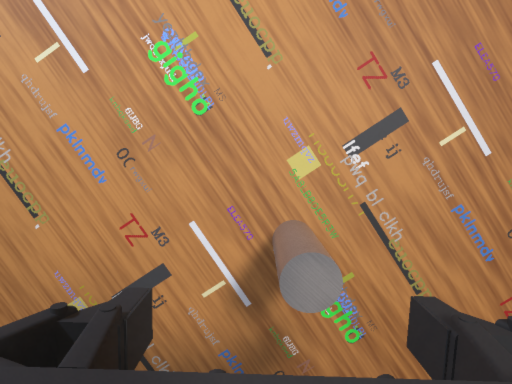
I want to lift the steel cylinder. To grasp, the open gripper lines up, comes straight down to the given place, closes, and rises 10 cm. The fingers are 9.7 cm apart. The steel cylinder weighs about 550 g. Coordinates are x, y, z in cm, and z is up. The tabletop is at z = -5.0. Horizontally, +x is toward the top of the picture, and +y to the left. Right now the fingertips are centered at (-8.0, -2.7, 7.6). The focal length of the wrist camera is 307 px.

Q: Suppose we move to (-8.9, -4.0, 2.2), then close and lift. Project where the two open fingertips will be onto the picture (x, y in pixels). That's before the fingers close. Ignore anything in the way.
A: (210, 280) and (384, 286)

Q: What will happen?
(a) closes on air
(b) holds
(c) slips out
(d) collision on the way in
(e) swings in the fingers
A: b
